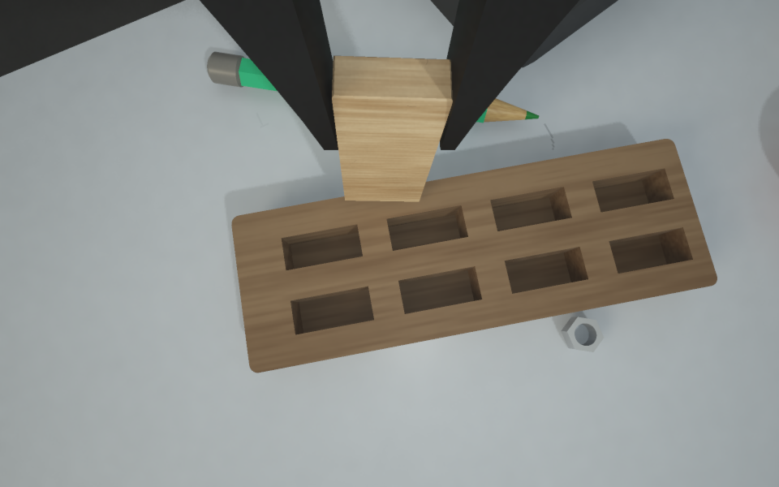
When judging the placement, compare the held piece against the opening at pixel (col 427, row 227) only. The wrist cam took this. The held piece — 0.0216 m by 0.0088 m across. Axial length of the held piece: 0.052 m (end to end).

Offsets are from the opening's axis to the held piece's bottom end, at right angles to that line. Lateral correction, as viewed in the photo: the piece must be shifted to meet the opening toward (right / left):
Right
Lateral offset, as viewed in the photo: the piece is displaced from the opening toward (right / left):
Left
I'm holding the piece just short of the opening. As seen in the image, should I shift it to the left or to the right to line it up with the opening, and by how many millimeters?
To the right, 13.2 mm
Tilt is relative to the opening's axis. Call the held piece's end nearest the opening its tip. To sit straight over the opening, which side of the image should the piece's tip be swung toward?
Right
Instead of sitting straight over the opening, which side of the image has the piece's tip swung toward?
Left
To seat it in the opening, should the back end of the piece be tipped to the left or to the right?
left
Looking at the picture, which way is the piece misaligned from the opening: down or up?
Up
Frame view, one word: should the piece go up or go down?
down
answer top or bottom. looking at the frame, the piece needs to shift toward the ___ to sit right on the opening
bottom
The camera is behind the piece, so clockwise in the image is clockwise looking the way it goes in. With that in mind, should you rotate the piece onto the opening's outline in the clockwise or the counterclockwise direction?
Rotate it in the counterclockwise direction.
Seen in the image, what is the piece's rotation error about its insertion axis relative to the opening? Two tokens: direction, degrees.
clockwise 11
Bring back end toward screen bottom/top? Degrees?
Toward screen bottom, 5°
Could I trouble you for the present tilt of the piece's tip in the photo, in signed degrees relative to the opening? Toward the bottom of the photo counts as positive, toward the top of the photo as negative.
+5°
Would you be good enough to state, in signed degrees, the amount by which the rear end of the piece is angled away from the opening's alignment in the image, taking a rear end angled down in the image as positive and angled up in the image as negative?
-5°
